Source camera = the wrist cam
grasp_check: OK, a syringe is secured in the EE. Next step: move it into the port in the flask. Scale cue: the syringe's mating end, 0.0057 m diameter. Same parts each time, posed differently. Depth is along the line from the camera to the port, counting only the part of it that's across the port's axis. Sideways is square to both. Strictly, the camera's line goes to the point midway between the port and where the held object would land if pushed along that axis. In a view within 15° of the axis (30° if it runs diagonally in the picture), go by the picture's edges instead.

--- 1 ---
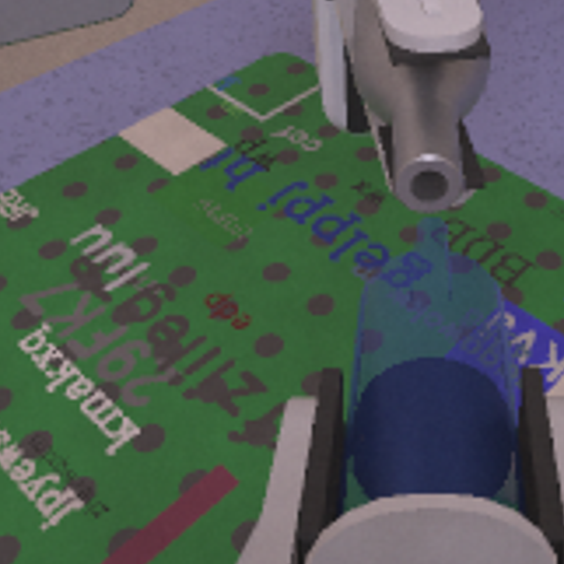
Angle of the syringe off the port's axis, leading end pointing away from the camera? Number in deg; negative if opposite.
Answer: 7

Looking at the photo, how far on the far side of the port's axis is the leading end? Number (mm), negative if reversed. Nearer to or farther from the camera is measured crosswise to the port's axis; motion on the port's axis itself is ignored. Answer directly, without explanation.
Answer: 0.0
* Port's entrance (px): [429, 186]
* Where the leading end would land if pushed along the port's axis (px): [429, 186]

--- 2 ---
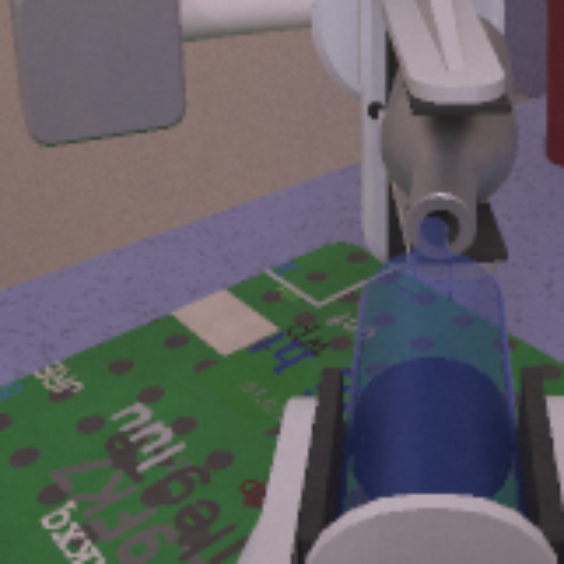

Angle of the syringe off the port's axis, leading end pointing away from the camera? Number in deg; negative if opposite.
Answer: -7

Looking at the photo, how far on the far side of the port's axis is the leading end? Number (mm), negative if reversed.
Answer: -2.5
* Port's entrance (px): [440, 228]
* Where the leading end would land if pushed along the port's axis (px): [433, 212]

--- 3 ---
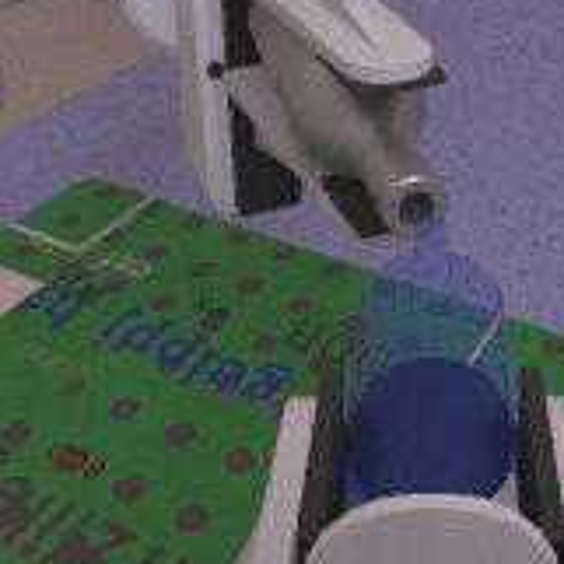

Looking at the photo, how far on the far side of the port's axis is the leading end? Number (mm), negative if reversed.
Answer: -3.4
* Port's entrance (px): [416, 208]
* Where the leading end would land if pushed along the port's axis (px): [410, 192]

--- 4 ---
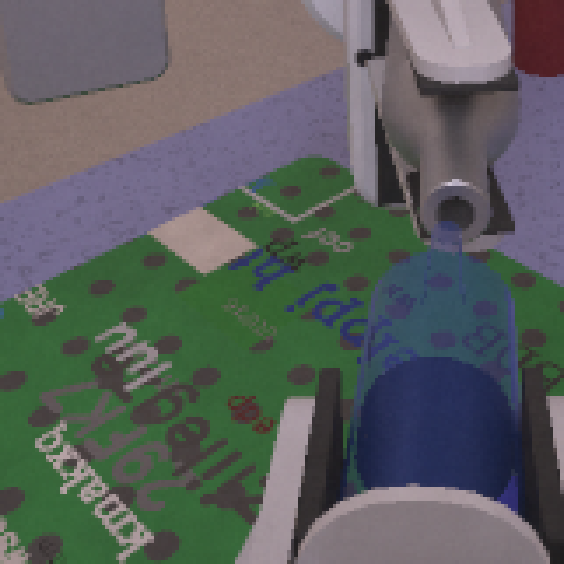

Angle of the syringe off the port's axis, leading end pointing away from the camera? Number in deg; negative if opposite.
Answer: 0
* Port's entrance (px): [455, 214]
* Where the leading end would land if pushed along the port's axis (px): [446, 214]

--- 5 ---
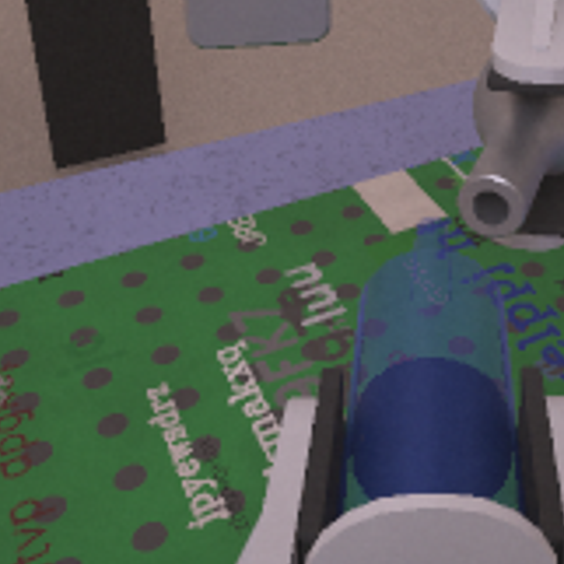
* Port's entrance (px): [490, 208]
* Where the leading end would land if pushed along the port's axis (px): [453, 192]

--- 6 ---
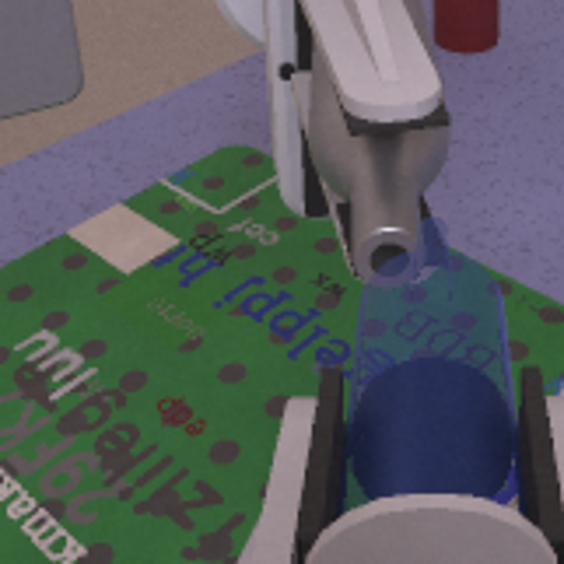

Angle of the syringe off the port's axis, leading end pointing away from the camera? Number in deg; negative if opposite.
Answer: 2

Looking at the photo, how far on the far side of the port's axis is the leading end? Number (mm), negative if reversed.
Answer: -6.1
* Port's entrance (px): [389, 260]
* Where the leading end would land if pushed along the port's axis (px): [430, 221]

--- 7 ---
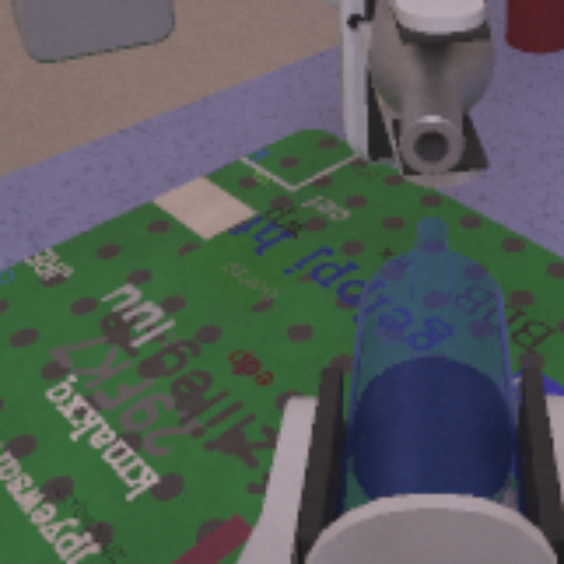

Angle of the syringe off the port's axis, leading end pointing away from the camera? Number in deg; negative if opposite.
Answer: 0

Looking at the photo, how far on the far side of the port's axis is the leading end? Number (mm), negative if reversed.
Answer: 0.0
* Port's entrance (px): [431, 147]
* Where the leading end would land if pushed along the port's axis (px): [431, 147]

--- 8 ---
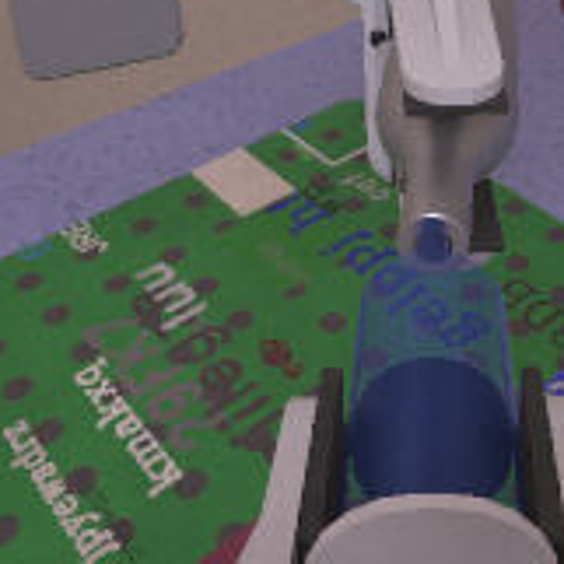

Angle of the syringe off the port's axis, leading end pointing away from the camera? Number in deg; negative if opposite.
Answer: 4

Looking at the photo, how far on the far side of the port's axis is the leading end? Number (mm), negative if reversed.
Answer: -3.4
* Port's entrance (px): [432, 246]
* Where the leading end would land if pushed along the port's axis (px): [431, 227]
